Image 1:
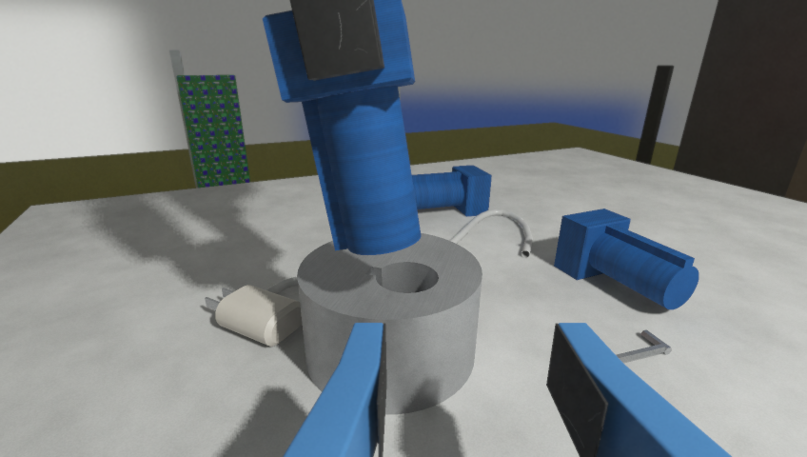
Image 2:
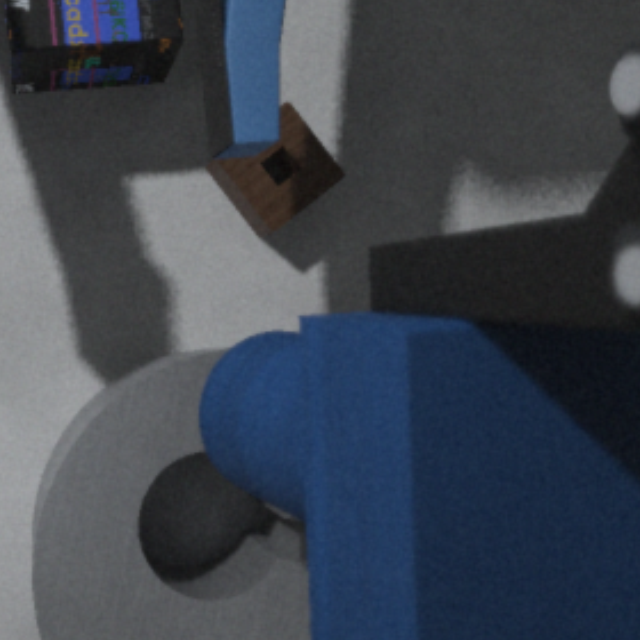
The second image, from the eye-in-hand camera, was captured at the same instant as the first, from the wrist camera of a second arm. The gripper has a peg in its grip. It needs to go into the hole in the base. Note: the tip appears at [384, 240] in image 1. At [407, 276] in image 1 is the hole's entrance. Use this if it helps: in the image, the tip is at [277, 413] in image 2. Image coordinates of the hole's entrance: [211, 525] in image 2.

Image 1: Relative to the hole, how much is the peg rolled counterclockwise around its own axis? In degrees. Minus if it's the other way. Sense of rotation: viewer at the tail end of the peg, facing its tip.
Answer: 15

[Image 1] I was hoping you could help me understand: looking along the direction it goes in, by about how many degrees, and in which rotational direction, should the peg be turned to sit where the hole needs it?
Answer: 15° clockwise
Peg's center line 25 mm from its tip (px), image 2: [337, 432]

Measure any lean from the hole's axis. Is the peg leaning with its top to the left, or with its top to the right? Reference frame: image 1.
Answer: Top to the left

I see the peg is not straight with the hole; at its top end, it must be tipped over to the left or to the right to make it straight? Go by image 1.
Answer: It must be tipped to the right.
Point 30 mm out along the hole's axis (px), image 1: [407, 220]
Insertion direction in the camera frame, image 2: [-0.10, 0.05, 0.99]
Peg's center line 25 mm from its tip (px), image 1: [373, 182]
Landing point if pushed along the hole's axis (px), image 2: [245, 406]

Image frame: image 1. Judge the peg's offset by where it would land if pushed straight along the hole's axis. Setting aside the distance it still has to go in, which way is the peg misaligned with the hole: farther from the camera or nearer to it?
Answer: Nearer

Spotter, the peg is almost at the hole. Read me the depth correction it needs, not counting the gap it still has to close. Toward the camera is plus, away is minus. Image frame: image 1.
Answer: -23.9 mm
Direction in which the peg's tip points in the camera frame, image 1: [0.16, 0.94, 0.30]

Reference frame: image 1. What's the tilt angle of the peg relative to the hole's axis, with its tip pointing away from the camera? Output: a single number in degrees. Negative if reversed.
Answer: -5
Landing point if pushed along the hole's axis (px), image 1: [385, 303]

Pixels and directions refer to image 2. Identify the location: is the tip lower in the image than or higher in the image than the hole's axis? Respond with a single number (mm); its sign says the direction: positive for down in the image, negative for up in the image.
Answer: -24.9

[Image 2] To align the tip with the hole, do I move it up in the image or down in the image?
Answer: Down

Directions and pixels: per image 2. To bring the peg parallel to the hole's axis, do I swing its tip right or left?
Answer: Right

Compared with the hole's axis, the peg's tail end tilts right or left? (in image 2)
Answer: Right
